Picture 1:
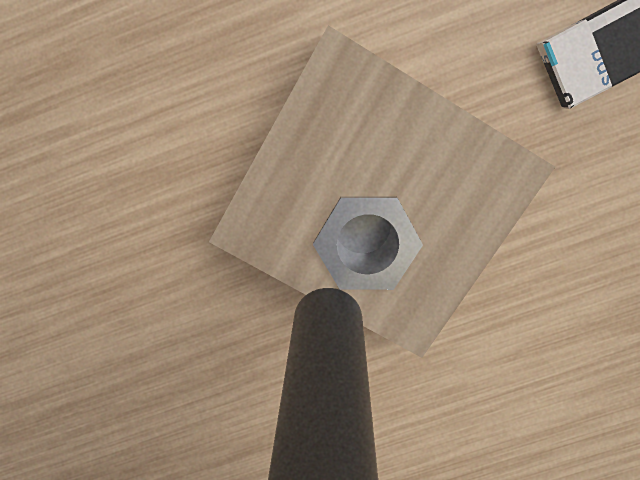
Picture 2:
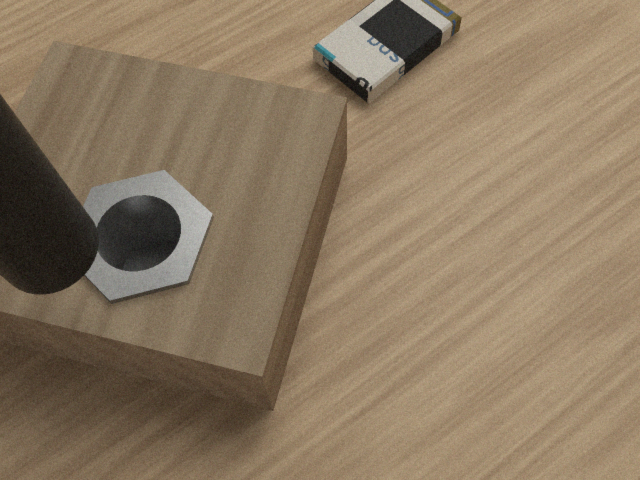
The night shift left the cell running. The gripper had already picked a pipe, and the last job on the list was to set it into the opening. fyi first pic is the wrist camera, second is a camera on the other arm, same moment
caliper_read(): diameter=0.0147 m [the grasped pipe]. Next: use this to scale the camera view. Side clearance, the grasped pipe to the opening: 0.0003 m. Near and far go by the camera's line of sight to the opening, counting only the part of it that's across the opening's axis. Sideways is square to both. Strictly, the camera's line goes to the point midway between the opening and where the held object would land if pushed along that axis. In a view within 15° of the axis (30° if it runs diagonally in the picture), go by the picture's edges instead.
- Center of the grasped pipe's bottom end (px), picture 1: [328, 319]
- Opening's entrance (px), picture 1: [367, 244]
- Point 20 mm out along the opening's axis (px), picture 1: [375, 271]
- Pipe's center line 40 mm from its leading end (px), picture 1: [324, 441]
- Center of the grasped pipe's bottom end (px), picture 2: [48, 247]
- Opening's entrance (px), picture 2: [138, 232]
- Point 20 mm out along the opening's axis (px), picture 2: [106, 171]
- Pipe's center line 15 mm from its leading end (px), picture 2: [5, 200]
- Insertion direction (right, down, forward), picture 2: [0.02, 0.46, 0.89]
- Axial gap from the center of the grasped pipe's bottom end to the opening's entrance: 20 mm
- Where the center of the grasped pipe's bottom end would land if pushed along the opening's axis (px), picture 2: [90, 300]
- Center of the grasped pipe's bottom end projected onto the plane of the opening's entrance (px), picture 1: [327, 286]
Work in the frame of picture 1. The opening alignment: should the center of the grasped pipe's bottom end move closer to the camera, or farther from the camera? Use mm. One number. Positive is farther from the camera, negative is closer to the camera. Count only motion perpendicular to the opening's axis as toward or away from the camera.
-9
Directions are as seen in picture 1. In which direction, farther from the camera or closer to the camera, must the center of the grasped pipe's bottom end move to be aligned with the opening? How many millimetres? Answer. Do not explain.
Closer, 9 mm
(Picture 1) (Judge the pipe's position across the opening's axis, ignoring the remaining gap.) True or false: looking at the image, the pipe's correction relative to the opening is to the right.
True
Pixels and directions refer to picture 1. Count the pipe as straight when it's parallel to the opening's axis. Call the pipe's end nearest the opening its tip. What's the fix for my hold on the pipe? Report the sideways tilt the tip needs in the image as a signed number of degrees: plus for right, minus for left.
-2°
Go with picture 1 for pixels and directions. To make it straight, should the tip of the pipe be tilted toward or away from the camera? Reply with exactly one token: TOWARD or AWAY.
AWAY
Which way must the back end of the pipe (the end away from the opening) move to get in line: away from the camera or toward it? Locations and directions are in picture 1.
Toward it
